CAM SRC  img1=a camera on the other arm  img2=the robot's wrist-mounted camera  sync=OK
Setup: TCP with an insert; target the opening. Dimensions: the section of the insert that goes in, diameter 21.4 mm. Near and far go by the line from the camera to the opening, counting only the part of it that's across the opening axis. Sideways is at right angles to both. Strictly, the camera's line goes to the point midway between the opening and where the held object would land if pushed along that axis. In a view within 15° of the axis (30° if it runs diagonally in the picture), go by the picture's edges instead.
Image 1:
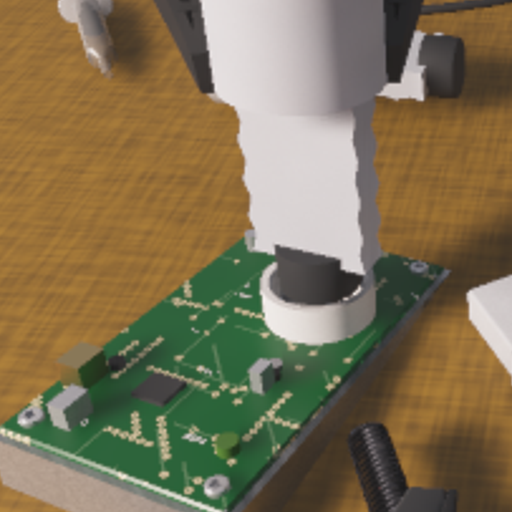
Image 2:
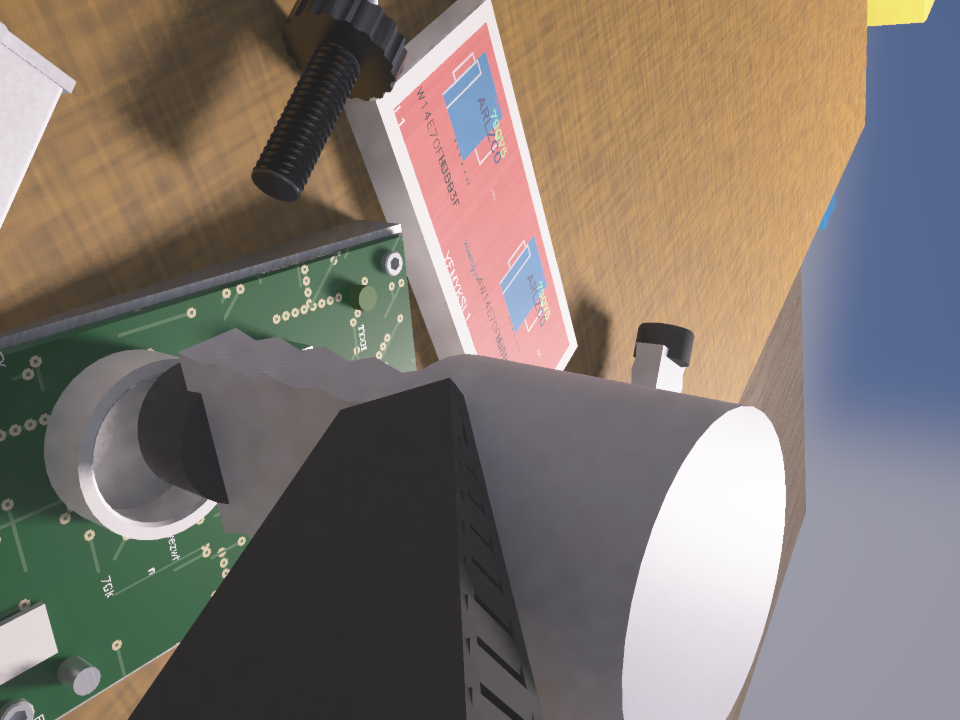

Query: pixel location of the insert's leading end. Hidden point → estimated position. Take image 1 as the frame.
(321, 282)

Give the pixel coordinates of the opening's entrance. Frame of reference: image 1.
(317, 278)

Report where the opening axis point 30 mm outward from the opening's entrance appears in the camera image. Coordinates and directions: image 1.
(307, 176)

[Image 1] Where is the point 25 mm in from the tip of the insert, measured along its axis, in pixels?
(313, 196)

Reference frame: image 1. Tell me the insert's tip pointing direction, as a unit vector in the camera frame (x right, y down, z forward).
[-0.02, 0.82, 0.58]

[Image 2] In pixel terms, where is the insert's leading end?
(194, 420)

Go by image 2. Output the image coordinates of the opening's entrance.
(167, 449)

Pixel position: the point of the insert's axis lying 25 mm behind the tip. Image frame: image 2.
(296, 453)

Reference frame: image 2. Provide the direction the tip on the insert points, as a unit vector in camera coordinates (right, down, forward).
[-0.78, -0.15, 0.60]

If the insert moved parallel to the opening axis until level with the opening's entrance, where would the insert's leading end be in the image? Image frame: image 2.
(185, 417)

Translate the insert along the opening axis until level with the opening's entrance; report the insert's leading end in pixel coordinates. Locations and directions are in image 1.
(322, 290)

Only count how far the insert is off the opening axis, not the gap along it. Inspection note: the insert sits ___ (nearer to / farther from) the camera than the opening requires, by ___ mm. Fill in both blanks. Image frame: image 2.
Farther from, 1 mm

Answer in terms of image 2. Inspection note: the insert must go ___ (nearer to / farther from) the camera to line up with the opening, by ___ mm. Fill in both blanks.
Nearer to, 1 mm
